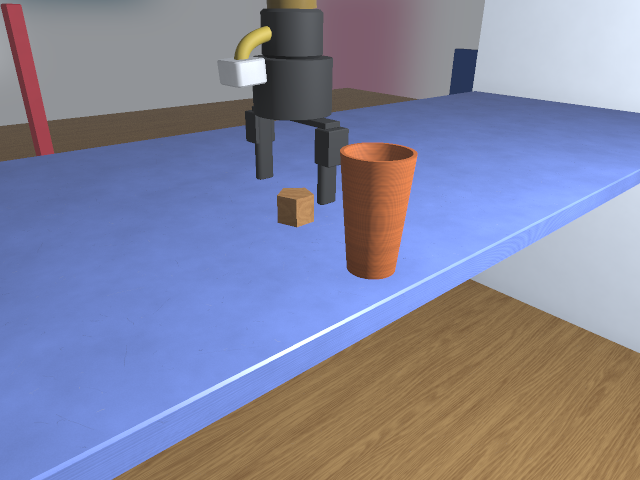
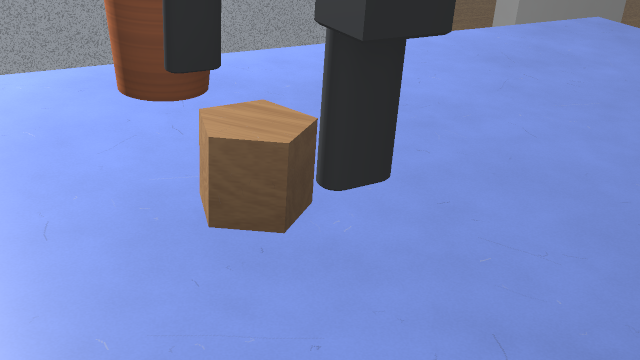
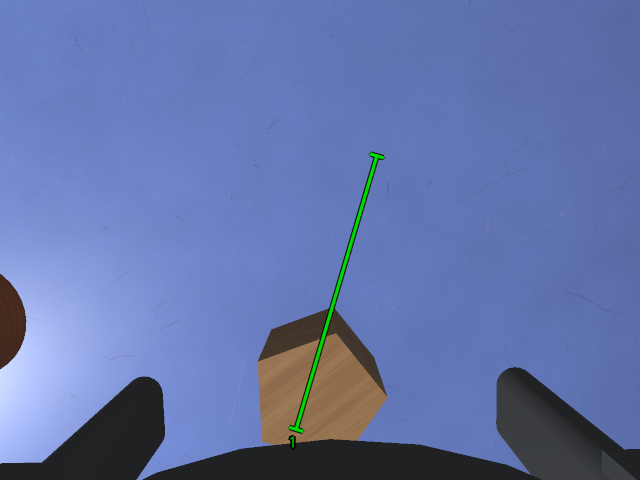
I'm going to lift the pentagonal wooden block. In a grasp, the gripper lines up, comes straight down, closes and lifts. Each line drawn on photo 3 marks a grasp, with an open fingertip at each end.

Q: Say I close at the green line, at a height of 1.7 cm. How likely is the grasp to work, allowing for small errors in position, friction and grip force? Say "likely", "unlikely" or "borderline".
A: likely
